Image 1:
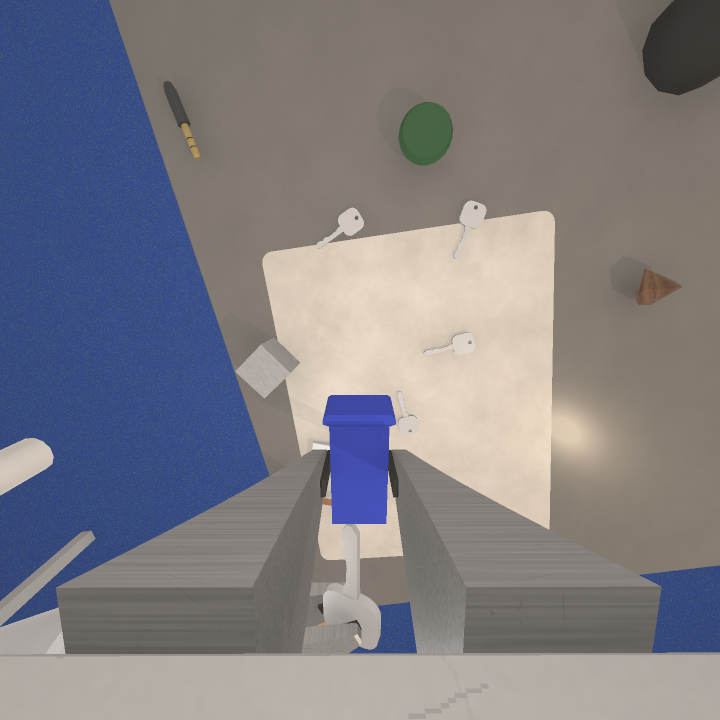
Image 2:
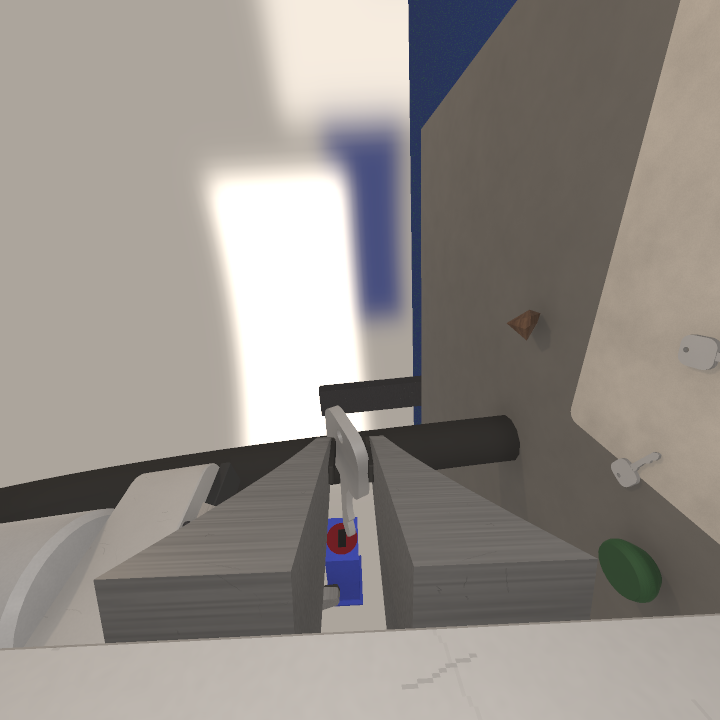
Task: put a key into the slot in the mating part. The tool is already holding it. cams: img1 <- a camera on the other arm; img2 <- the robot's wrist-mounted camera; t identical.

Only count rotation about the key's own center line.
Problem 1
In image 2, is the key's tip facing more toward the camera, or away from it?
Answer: Away
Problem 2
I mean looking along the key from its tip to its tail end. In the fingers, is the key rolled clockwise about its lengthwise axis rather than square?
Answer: Yes
